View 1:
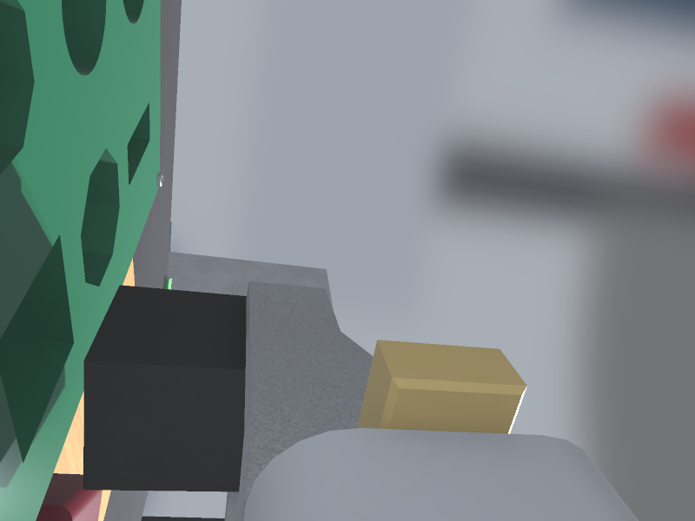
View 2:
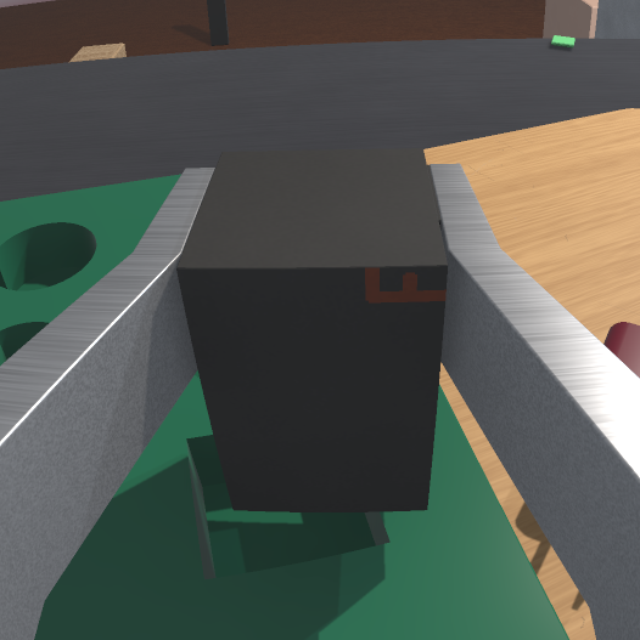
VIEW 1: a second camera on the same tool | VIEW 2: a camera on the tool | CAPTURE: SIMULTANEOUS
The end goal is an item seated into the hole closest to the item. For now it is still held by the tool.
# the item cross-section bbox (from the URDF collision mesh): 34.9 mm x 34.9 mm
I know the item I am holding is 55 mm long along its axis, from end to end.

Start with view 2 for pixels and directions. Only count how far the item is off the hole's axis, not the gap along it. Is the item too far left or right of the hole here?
right
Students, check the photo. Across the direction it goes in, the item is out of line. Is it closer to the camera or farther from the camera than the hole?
Farther
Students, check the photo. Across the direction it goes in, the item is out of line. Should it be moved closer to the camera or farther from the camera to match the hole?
Closer
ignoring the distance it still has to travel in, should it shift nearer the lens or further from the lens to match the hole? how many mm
nearer the lens, 2.1 mm
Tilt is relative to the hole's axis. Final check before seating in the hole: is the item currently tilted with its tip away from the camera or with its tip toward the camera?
It is tilted with its tip 2° toward the camera.
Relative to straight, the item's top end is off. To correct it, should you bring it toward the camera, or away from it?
toward
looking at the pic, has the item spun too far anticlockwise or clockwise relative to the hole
clockwise
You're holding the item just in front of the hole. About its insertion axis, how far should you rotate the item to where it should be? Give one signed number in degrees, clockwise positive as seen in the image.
-15°
